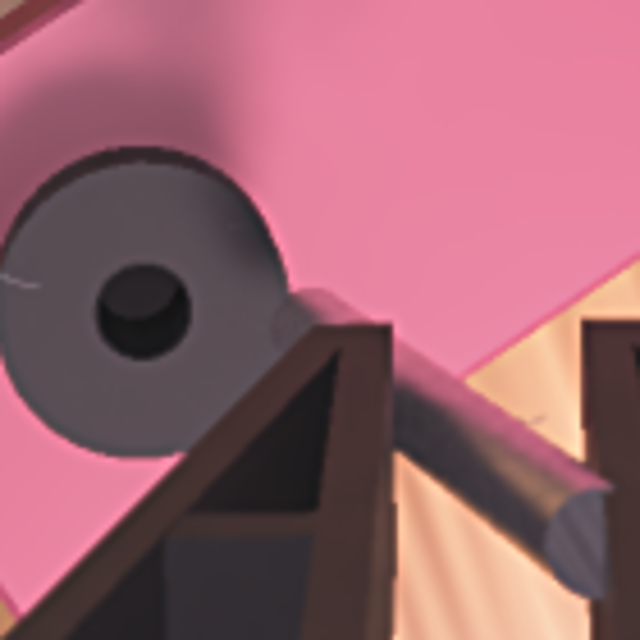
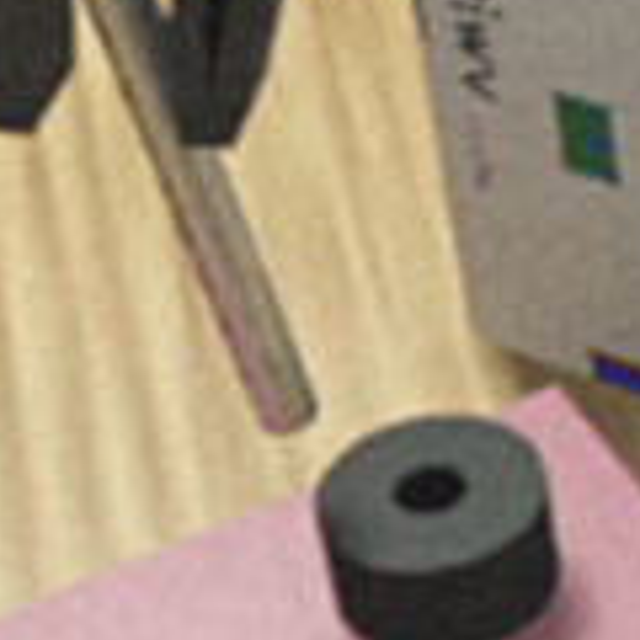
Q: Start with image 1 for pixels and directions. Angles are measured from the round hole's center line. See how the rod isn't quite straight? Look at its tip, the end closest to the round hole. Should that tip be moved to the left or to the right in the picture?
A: Right
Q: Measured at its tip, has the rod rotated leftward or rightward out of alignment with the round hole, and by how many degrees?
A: Leftward, 8°
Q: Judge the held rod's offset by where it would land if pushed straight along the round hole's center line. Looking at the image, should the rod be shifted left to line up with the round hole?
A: Yes
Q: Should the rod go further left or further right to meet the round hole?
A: left
